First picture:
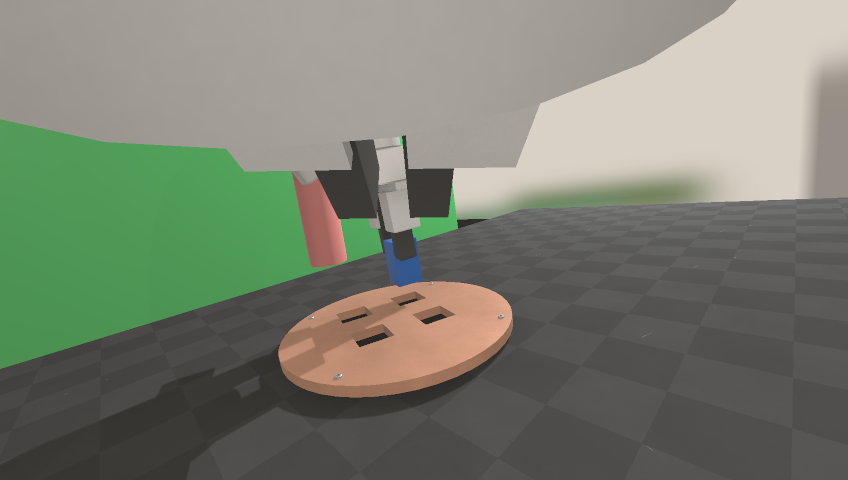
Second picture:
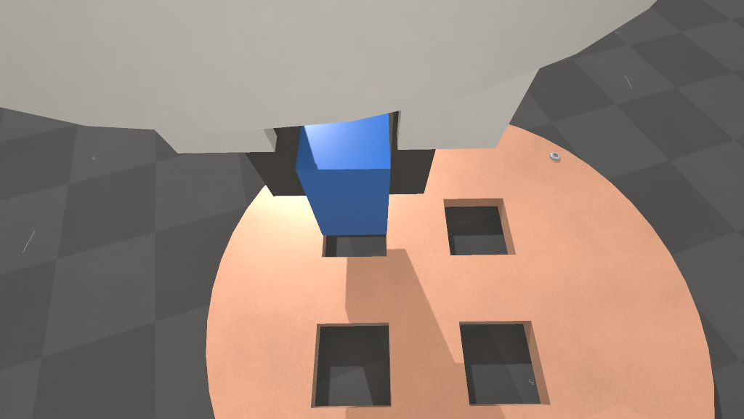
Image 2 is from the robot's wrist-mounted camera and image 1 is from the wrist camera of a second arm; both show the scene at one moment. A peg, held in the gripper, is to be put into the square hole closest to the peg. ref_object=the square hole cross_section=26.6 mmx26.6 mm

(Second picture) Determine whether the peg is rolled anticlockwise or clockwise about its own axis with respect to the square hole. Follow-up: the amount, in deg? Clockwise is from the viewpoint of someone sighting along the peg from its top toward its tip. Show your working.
Across its tip, its midline runs from (324, 206) to (386, 206)
Matched to the square hole, that would run from (324, 206) to (386, 206)
So it's rolled about 0°
So: 0 deg
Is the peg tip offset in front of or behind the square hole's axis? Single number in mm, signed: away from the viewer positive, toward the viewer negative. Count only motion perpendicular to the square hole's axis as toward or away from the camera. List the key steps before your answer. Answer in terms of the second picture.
The second picture: tip at (355, 206), square hole at (355, 227)
The first picture: tip at (406, 281), square hole at (407, 298)
Let g be the gap along the axis, d the offset away from the second picture's camera, and s the offset to the right in the second picture
s ≈ 1.3 mm
In the second picture it looks 7.7 mm out along the axis: 0.43 g + 0.9 d - 0.01 s = 7.7
In the first picture it looks 15.9 mm out along the axis: 0.94 g + 0.16 d - 0.29 s = 15.9
Solving: g = 17.3 mm, d = 0.3 mm
So: 0.3
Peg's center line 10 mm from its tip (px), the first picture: (404, 270)
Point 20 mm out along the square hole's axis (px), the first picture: (404, 278)
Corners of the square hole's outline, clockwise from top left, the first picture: (390, 298), (414, 291), (426, 298), (400, 306)
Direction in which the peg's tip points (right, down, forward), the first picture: [0.15, 0.97, 0.18]
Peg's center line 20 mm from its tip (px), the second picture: (351, 176)
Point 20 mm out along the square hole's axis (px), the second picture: (351, 204)
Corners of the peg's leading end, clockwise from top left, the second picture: (326, 181), (385, 180), (386, 234), (322, 235)
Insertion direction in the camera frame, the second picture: [0.01, 0.46, 0.89]
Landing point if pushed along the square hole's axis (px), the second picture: (358, 226)
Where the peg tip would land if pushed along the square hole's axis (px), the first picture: (408, 298)
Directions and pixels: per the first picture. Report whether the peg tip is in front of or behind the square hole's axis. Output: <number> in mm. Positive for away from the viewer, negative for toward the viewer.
-1.0
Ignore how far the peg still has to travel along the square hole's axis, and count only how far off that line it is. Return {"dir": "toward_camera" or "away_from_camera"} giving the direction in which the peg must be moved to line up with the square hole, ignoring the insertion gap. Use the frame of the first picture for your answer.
{"dir": "away_from_camera"}
